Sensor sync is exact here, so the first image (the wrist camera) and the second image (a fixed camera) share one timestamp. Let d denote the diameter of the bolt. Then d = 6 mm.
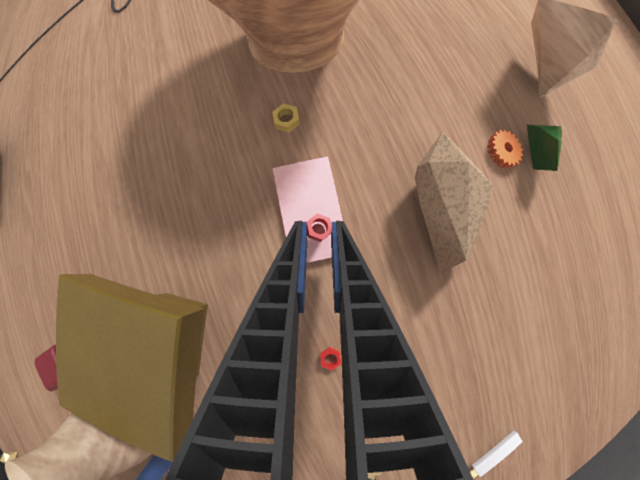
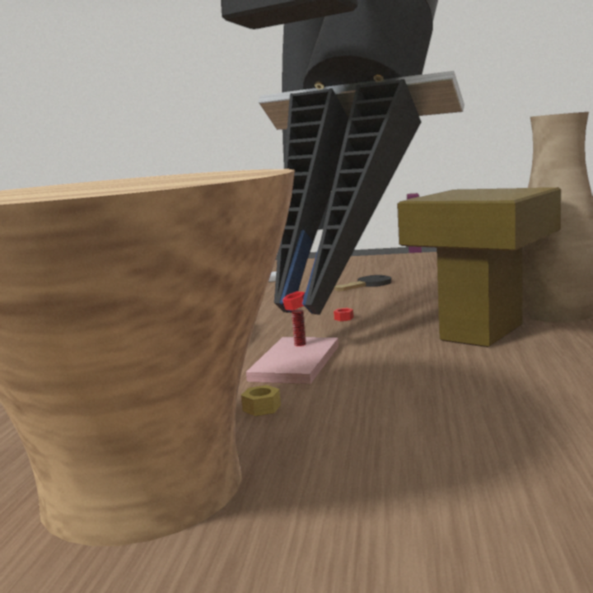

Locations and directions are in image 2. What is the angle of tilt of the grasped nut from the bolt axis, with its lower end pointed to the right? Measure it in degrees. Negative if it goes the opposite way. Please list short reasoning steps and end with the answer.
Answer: Lower end at (297, 305)
10 mm back along its center line: (290, 286)
If it were straight, that would be at (295, 284)
The difference has a component of 4.8 px to the left
At about 2.17 px/mm, that's 4.8 / 2.17 = 2.2 mm
Its tail end leans asin(2.2 / 10) = 13° that way, so its lower end points to the right
Final answer: +13
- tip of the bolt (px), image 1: (318, 230)
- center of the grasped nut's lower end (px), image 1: (318, 229)
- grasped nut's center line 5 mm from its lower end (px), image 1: (320, 226)
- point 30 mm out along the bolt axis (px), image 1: (317, 220)
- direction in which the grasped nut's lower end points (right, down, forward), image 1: [-0.16, 0.22, 0.96]
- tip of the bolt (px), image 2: (297, 310)
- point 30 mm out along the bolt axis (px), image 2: (292, 246)
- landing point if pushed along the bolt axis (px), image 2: (297, 310)
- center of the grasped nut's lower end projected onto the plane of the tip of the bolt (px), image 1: (318, 230)
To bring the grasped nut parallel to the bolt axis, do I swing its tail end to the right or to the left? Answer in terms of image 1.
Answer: left
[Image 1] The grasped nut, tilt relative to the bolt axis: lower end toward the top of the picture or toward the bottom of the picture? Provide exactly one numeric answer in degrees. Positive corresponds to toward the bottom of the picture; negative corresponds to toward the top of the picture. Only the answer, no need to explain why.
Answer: +9
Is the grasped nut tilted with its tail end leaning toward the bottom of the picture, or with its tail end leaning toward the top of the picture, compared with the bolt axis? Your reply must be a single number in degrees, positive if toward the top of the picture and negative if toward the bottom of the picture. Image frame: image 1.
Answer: +9
